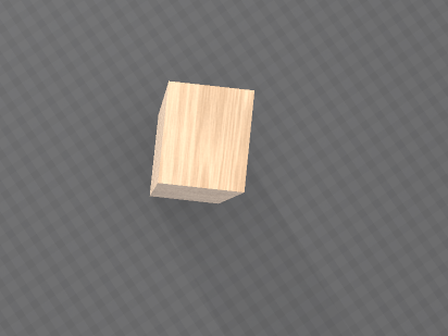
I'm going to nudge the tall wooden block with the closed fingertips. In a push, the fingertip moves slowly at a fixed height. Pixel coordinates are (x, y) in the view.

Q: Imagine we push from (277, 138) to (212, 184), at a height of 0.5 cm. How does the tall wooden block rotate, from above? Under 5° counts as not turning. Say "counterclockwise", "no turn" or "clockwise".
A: clockwise
